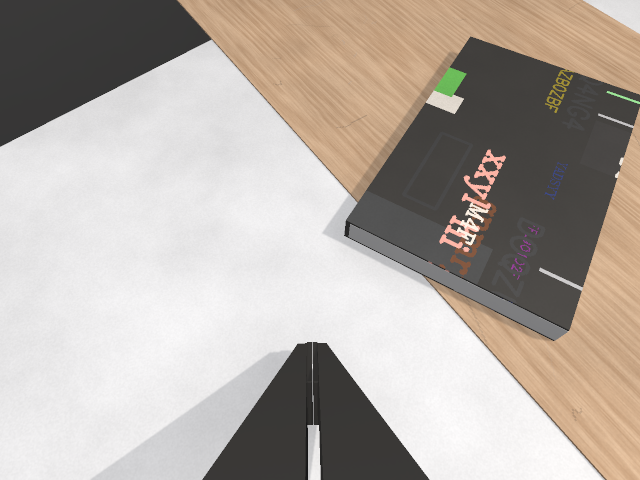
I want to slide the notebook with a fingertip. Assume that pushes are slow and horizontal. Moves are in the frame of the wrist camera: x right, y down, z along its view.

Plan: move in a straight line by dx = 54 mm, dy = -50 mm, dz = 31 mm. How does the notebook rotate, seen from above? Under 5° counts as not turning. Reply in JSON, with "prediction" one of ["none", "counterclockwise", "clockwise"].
{"prediction": "none"}

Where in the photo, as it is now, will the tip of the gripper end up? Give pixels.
[441, 222]
